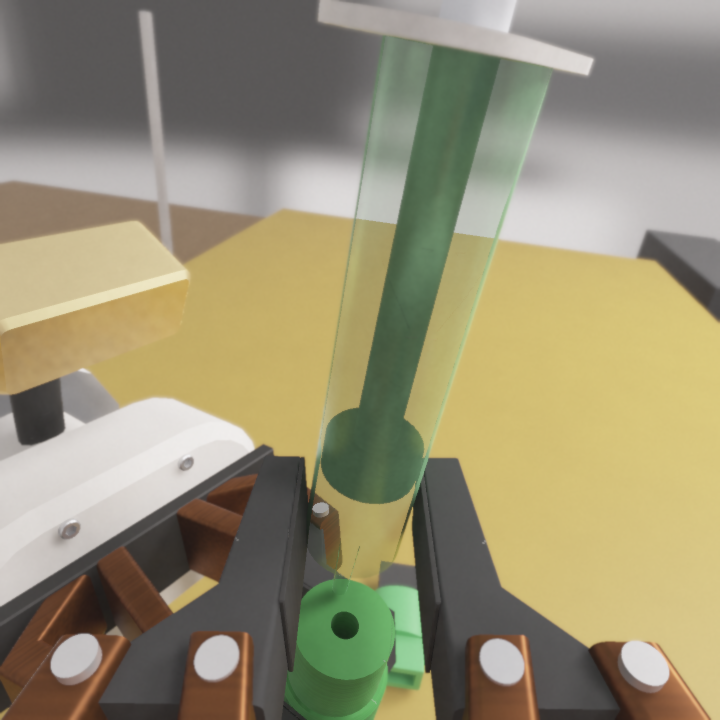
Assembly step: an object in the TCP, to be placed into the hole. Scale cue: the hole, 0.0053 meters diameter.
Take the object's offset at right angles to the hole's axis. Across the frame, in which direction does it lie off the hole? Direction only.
left
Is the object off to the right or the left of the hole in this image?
The left
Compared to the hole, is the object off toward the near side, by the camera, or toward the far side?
Toward the far side, 6 mm.
